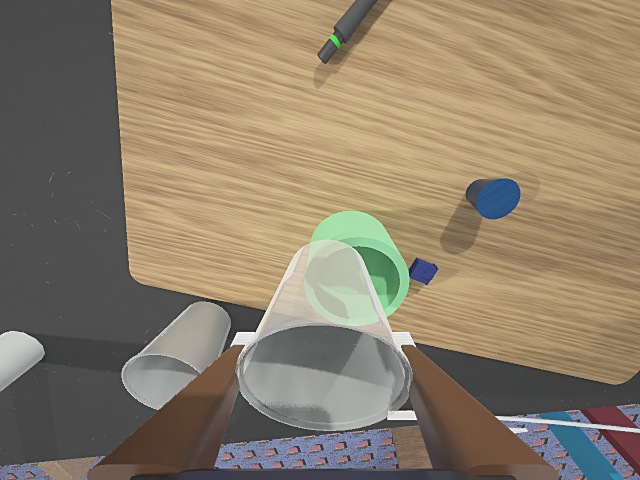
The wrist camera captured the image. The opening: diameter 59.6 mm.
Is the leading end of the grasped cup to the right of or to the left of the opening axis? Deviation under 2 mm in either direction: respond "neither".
Left
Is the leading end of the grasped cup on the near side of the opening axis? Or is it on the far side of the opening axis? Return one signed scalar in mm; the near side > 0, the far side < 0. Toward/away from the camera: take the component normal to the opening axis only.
16
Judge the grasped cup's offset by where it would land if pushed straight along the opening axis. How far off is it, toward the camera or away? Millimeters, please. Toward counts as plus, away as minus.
+16 mm
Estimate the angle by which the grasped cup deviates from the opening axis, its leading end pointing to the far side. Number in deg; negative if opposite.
-5
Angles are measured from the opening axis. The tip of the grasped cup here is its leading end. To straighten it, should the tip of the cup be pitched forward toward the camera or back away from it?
The tip should be pitched back away from the camera.
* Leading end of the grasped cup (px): (327, 272)
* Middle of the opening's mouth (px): (356, 285)
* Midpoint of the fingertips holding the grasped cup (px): (323, 338)
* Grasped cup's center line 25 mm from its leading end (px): (326, 299)
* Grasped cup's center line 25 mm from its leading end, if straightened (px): (327, 296)
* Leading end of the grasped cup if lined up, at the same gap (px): (357, 291)
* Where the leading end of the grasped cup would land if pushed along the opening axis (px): (327, 267)
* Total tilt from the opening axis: 5°
